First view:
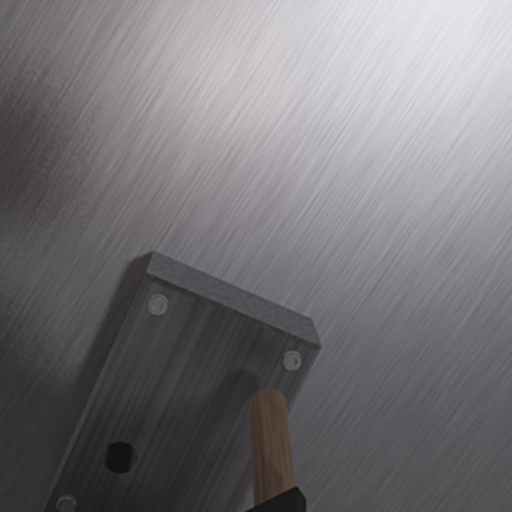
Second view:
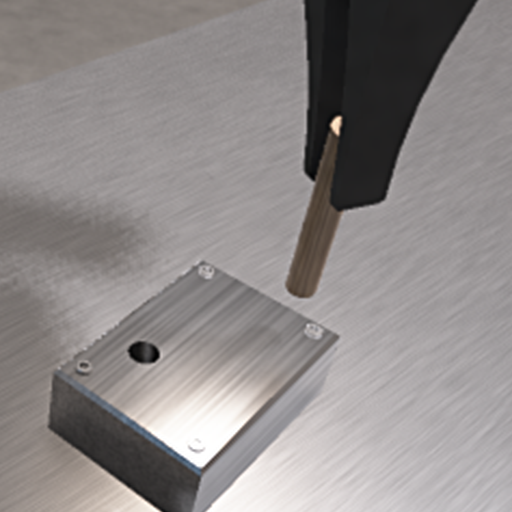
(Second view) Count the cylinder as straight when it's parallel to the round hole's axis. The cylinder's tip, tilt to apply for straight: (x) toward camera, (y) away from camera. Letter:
x
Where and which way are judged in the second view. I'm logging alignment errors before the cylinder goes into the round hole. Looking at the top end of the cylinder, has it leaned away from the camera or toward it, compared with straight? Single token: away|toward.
toward
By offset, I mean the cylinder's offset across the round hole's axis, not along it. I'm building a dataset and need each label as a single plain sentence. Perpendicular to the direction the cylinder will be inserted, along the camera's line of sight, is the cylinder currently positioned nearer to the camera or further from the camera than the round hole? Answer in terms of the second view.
It is positioned further from the camera.
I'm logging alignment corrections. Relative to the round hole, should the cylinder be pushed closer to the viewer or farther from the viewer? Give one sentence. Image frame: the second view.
It should be pushed closer to the viewer.
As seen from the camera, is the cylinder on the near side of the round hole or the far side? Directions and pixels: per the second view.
far
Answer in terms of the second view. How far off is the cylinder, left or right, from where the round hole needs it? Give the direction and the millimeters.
34.4 mm right
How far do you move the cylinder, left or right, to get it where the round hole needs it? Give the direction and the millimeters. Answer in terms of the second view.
34.4 mm left
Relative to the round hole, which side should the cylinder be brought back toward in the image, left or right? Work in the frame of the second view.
Left
